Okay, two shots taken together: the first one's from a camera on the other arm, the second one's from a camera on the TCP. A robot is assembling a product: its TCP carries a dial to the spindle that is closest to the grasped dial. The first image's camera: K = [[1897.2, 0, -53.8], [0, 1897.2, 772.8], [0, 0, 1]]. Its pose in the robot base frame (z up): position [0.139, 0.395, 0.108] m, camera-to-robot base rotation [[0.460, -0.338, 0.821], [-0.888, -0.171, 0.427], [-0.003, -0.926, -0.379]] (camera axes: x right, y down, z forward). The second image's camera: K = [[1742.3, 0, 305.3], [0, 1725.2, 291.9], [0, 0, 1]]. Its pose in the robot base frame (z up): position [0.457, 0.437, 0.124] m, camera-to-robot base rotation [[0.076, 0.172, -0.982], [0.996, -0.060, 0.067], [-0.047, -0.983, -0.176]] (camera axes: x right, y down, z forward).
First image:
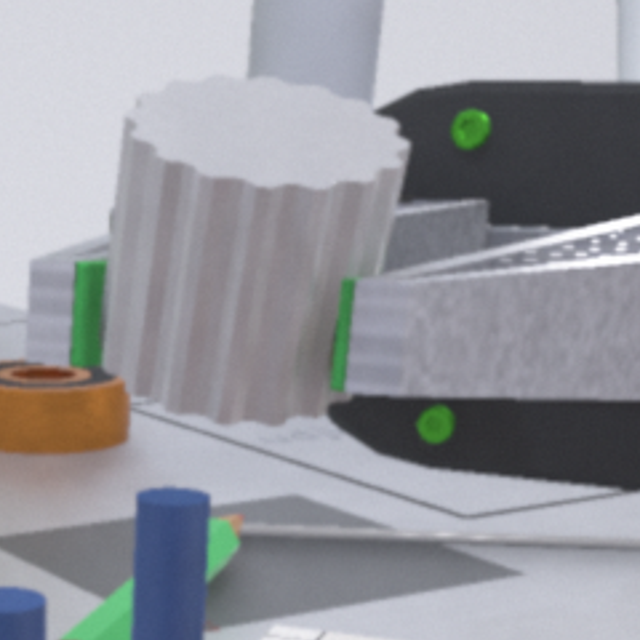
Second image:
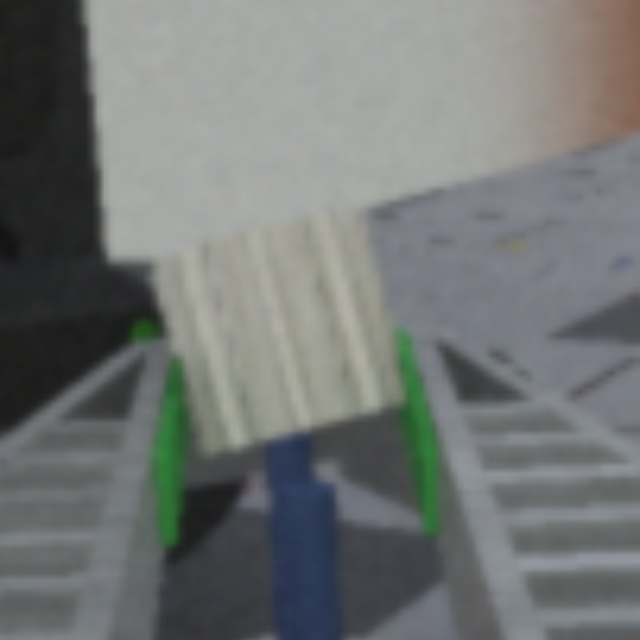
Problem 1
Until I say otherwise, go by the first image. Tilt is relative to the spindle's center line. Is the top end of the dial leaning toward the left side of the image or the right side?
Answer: Right side
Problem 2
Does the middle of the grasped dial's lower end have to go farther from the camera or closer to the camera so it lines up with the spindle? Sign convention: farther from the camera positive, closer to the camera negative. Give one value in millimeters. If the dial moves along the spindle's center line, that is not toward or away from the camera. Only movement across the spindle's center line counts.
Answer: -10
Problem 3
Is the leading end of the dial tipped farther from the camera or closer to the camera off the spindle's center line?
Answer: Farther
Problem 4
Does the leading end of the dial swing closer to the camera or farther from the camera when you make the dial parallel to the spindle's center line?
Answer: Closer
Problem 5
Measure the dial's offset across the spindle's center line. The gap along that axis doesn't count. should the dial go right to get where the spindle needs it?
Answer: no
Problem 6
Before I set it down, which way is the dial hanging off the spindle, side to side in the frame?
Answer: Right
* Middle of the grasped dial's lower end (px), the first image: (227, 359)
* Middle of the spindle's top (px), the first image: (173, 496)
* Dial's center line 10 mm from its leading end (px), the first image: (246, 246)
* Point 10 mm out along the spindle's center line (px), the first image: (178, 371)
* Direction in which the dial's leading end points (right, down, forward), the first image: [-0.06, 0.75, 0.65]
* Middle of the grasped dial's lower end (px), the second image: (307, 428)
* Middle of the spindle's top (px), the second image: (308, 488)
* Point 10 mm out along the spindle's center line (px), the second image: (303, 397)
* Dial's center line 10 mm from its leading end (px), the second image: (281, 331)
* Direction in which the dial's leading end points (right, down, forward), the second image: [0.26, 0.96, -0.07]
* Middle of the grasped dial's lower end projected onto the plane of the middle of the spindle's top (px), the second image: (312, 518)
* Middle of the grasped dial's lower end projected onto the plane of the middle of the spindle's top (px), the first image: (221, 470)
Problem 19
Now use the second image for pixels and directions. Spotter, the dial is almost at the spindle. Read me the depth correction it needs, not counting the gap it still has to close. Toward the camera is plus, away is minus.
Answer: -10 mm
